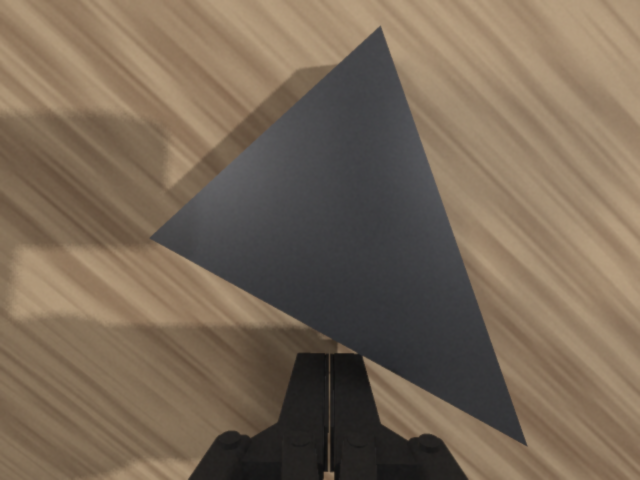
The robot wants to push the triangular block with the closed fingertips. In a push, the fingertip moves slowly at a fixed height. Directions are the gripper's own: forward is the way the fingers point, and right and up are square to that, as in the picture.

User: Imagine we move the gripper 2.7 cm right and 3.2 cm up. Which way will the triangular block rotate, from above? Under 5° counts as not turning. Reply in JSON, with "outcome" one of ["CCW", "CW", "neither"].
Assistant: {"outcome": "CCW"}

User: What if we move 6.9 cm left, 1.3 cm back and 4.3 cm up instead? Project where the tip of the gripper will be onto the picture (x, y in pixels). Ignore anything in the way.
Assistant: (82, 249)

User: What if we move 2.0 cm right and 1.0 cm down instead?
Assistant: (390, 398)
